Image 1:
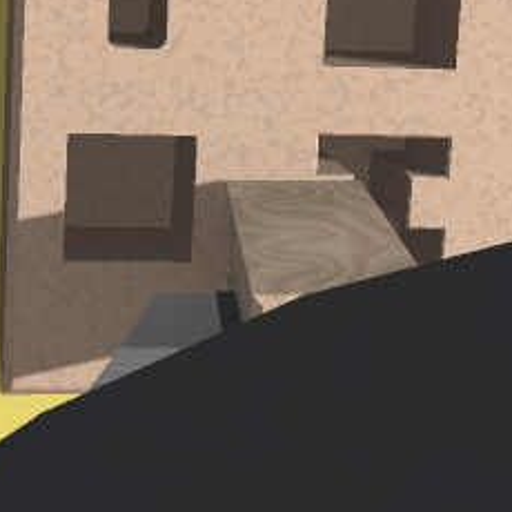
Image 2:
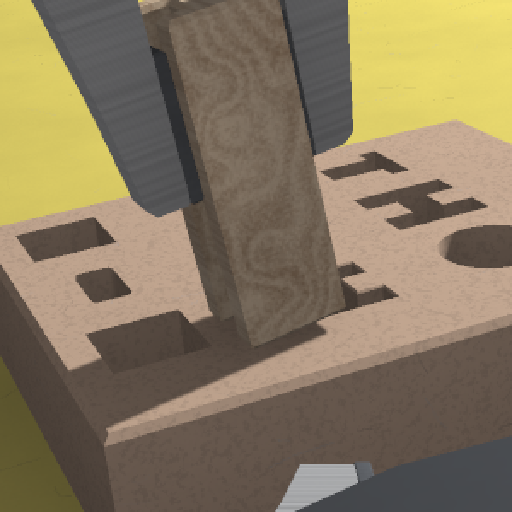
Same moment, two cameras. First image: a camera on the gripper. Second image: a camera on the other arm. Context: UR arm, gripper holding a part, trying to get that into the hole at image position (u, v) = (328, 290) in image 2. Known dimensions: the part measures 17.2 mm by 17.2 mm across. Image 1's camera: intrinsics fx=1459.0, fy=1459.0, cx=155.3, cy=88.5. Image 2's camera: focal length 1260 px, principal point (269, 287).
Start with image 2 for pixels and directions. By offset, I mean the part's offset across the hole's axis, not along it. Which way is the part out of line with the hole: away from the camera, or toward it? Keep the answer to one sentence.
It is out of line toward the camera.

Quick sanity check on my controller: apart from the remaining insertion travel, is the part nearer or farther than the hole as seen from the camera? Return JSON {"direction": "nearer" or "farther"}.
{"direction": "nearer"}

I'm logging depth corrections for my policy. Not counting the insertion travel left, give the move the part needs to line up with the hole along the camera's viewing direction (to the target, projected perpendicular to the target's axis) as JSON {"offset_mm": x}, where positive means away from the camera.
{"offset_mm": 9.5}

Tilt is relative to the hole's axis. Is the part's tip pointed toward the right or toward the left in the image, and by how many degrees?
Toward the right, 7°

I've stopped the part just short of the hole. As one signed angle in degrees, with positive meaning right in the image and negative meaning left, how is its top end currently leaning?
-7°

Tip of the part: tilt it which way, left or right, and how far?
7° to the left

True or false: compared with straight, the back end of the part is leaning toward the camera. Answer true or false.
true

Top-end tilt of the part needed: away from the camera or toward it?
The top end needs tilting 3° away from the camera.

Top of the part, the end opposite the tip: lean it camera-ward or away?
Away

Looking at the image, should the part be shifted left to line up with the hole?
No

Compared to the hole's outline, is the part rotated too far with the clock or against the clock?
against
